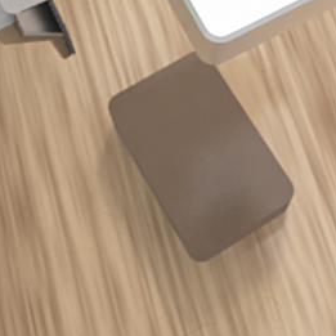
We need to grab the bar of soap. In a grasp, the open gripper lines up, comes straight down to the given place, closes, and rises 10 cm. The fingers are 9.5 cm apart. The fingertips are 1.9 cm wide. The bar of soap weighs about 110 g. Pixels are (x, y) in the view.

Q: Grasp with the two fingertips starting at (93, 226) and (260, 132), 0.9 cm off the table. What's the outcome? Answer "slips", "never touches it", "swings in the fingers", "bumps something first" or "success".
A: success
